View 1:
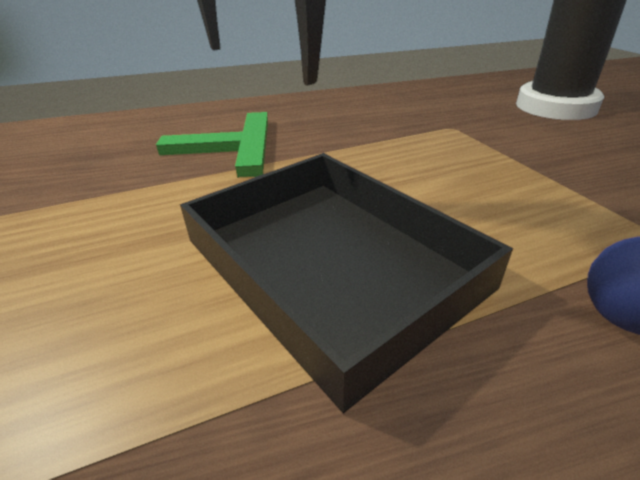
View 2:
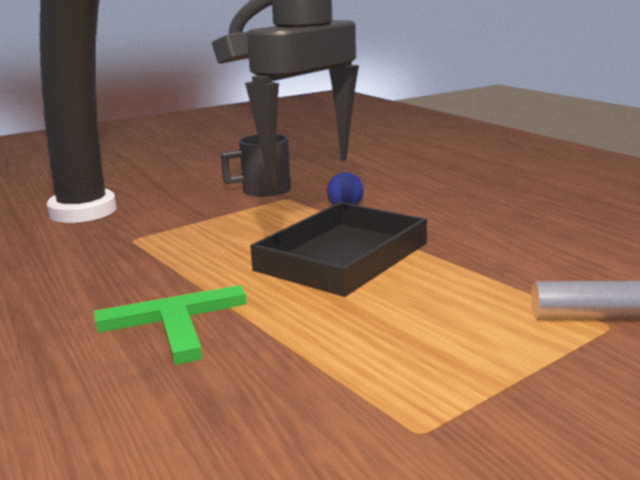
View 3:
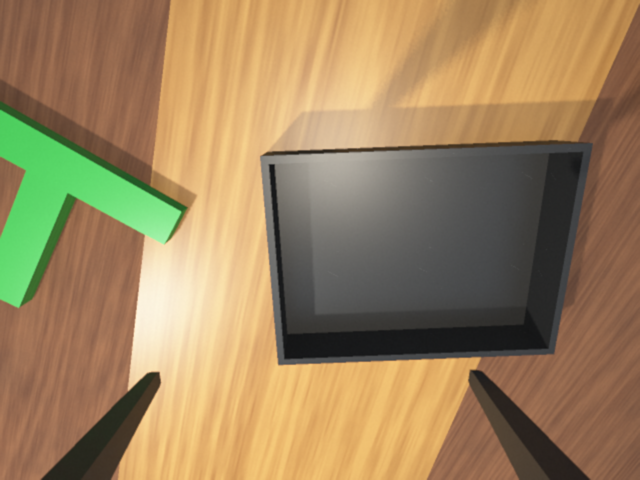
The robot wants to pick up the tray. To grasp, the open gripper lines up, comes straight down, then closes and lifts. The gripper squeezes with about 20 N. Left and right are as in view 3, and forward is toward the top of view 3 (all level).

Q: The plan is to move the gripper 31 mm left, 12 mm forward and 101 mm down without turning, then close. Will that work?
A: Yes.
